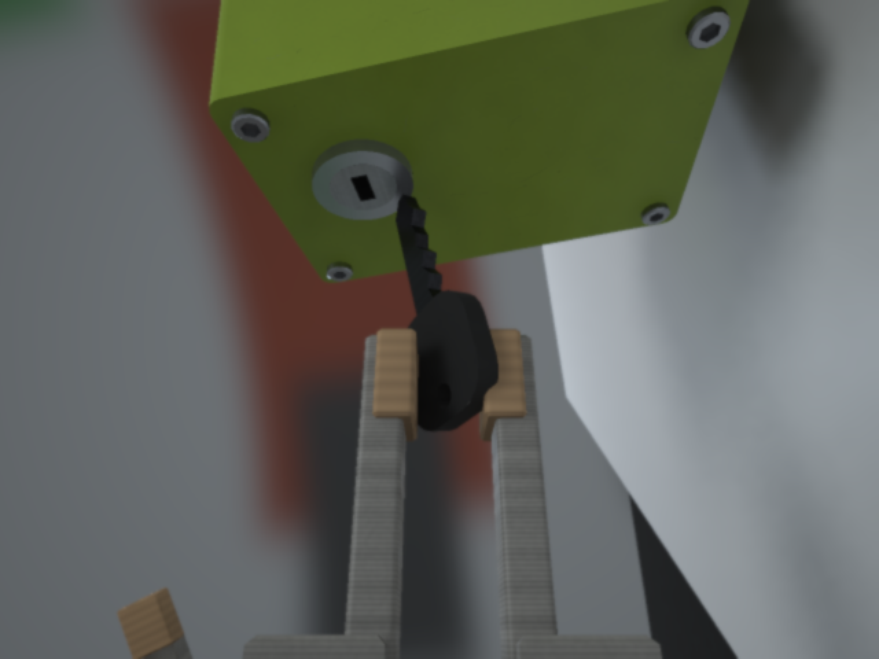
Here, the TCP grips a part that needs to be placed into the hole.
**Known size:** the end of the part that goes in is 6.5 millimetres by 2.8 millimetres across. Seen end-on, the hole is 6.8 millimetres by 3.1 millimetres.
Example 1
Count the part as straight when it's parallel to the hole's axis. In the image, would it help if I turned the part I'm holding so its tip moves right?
Yes

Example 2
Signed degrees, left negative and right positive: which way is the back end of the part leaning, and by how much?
+6°

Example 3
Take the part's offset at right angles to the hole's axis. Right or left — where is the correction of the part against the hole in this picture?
Left

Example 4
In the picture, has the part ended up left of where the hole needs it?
No

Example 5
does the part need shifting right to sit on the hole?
no

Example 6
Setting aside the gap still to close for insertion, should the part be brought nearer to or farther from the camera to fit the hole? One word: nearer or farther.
nearer

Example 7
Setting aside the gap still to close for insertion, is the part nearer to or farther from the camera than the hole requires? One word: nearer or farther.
farther

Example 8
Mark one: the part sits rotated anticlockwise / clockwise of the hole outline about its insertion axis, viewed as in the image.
clockwise

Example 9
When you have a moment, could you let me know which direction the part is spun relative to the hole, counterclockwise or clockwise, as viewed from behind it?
Clockwise

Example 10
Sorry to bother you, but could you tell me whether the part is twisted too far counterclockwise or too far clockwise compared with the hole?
Clockwise

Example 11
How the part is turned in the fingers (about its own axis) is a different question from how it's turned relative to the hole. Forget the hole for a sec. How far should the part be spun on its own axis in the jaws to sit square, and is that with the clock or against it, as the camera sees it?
31 degrees against the clock

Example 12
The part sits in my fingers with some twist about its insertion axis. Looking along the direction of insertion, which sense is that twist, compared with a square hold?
Clockwise
